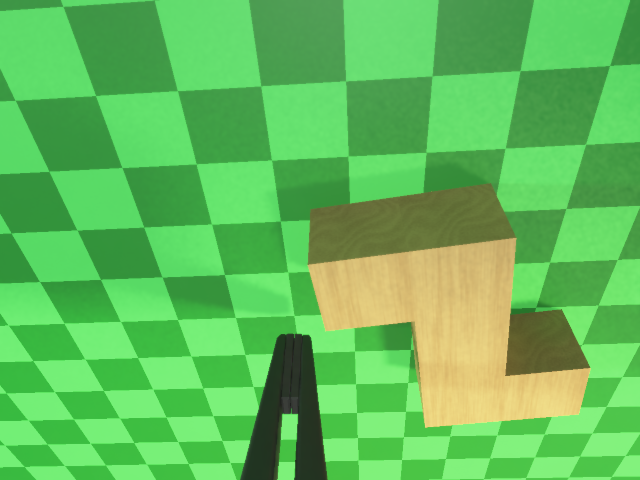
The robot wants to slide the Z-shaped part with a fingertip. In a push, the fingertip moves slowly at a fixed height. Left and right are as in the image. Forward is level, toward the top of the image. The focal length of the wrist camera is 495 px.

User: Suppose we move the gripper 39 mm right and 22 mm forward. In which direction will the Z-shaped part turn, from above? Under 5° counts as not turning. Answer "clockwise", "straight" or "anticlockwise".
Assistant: clockwise
